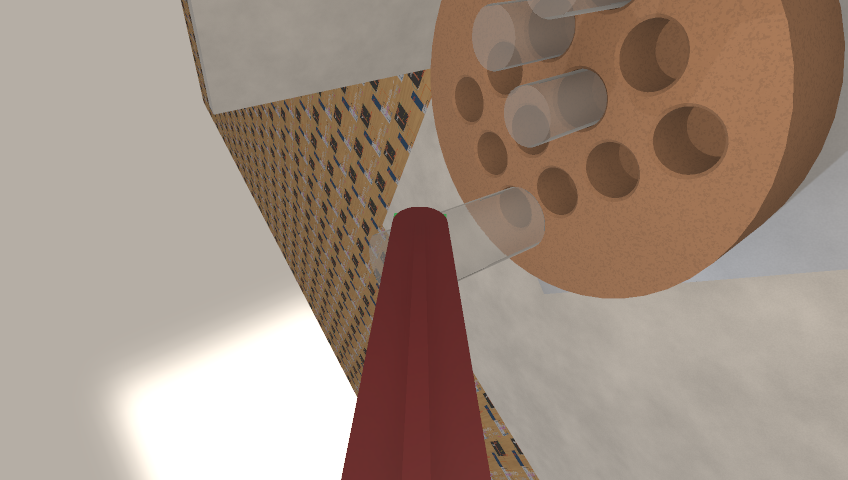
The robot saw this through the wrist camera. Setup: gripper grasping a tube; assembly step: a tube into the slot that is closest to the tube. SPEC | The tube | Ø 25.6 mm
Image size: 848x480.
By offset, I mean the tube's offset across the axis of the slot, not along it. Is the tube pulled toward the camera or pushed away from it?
pushed
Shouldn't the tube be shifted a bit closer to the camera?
Yes
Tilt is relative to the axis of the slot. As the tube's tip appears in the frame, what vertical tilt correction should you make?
Tip tilted up
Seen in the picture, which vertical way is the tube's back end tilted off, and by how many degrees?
Up, 3°
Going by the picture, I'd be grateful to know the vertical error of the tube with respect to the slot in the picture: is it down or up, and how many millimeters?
Down, 1.7 mm
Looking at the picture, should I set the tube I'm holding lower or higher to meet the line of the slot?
higher
